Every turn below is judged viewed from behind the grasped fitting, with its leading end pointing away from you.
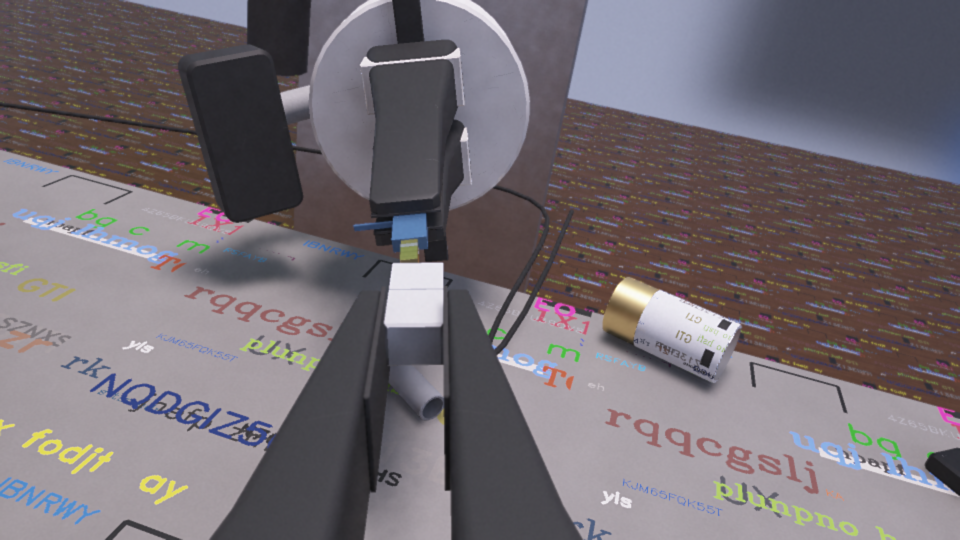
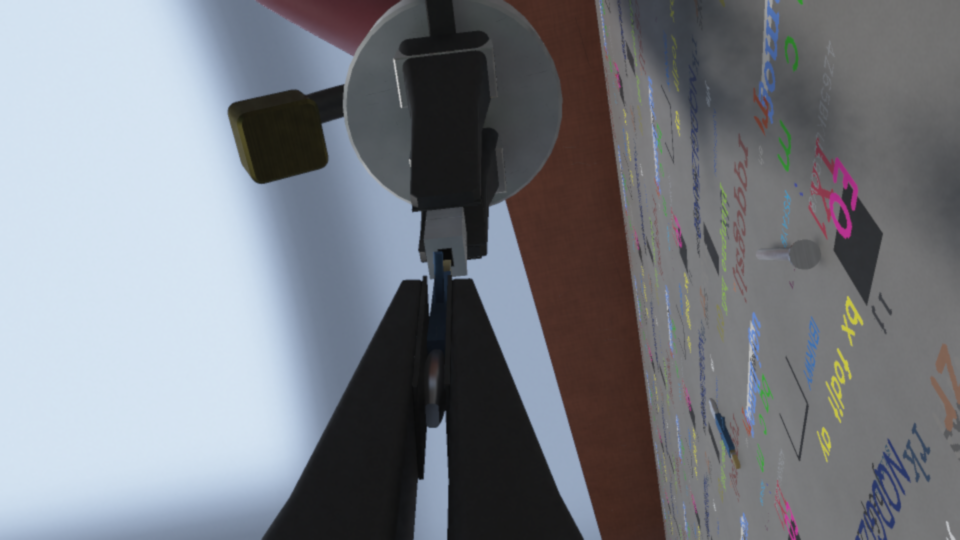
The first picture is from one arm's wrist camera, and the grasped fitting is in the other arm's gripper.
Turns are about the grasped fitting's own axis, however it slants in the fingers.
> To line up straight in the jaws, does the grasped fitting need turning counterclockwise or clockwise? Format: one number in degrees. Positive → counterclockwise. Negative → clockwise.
0
